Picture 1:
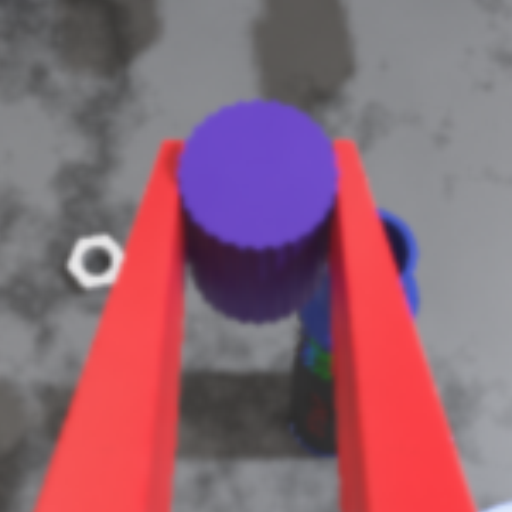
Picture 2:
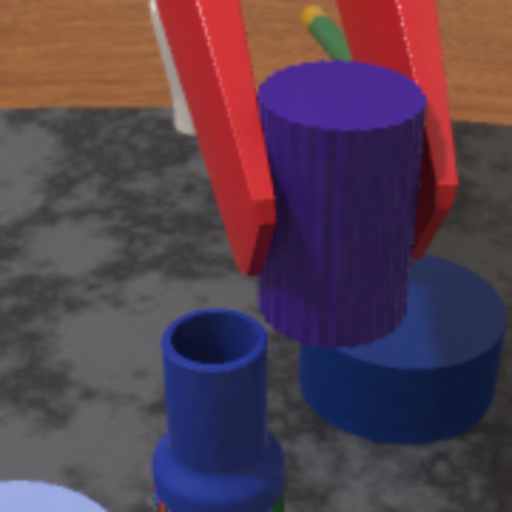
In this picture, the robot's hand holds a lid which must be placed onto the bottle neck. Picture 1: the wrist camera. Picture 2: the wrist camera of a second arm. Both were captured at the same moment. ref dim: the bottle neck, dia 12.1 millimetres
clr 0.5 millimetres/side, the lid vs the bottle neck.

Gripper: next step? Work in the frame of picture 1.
Move the lid 13.8 mm to the right and 3.3 mm away from the viewer. Then slide it straight on.
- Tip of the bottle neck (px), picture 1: (369, 252)
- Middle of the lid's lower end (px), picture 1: (257, 259)
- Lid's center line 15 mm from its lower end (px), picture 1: (257, 214)
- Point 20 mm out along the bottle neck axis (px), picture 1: (383, 193)
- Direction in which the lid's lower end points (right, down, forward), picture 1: [-0.02, 0.35, 0.94]
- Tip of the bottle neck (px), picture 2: (214, 337)
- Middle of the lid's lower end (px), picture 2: (332, 303)
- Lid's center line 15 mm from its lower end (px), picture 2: (337, 191)
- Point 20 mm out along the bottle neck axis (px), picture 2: (209, 183)
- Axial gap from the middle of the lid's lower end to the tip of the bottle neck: 1.8 mm
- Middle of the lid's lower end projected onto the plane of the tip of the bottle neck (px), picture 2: (331, 316)
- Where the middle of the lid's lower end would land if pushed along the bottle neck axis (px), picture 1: (257, 263)
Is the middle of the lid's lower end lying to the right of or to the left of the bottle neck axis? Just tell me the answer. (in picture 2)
Right
